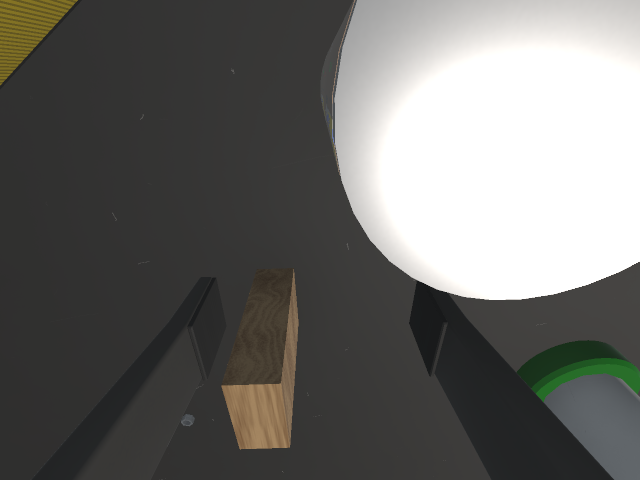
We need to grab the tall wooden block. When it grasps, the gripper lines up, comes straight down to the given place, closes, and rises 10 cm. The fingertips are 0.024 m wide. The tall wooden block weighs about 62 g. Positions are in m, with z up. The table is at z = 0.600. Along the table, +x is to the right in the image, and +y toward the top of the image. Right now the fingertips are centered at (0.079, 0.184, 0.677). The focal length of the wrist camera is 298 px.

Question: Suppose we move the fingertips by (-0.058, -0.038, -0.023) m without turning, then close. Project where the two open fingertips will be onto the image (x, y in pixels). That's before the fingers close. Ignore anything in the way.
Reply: (130, 333) and (275, 330)

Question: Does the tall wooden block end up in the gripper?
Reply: No.

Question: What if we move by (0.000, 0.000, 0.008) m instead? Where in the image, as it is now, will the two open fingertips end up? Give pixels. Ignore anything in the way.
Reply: (215, 316) and (419, 313)

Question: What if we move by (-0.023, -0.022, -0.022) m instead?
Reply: (193, 308) and (345, 306)

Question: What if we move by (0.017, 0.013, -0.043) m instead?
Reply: (275, 224) and (425, 222)

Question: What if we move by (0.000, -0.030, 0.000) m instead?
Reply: (233, 357) and (402, 354)

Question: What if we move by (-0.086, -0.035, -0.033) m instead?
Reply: (87, 313) and (225, 311)

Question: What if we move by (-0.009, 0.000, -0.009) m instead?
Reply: (207, 288) and (385, 286)

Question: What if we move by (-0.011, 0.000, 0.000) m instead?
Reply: (193, 302) and (384, 300)
